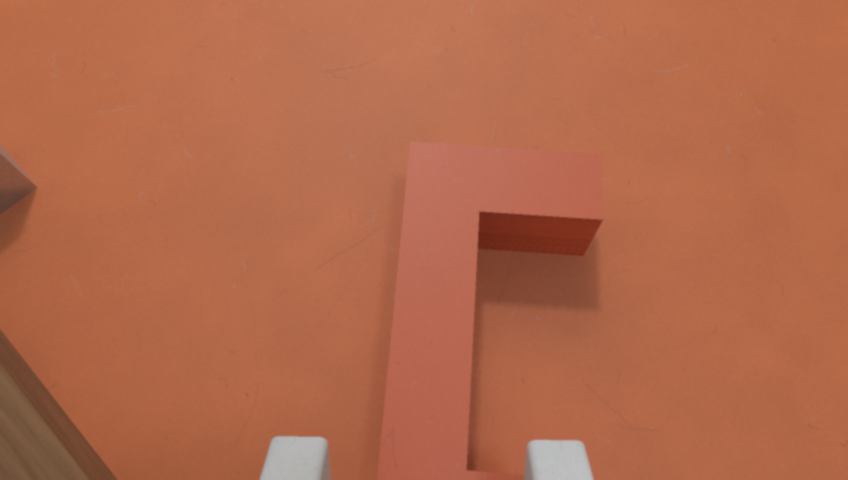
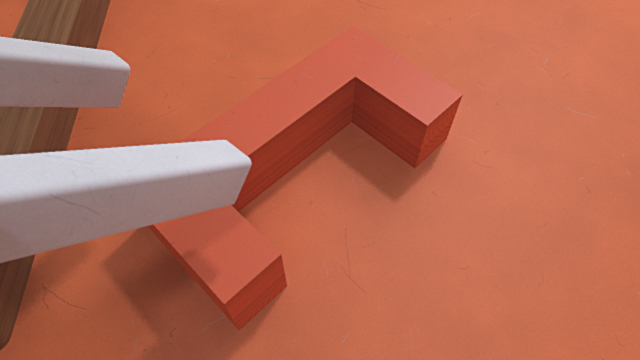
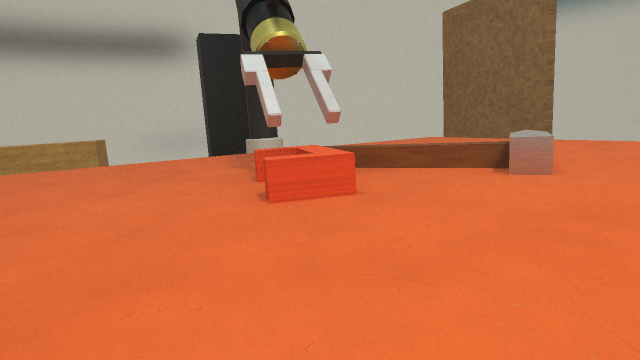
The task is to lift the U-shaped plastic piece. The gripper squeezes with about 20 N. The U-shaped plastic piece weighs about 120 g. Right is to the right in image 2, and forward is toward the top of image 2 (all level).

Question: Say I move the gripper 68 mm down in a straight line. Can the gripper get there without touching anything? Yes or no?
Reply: No
